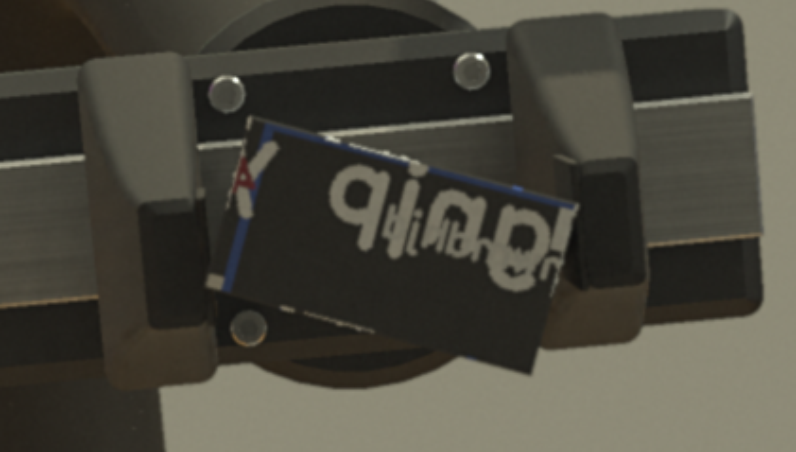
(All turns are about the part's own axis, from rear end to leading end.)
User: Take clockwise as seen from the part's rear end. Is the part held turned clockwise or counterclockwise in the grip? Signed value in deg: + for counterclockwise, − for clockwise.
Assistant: 20
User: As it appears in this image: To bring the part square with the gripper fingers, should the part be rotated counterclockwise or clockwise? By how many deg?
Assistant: 20° counterclockwise
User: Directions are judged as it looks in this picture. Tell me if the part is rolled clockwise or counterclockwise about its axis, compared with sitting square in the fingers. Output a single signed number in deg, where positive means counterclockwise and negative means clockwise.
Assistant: -20
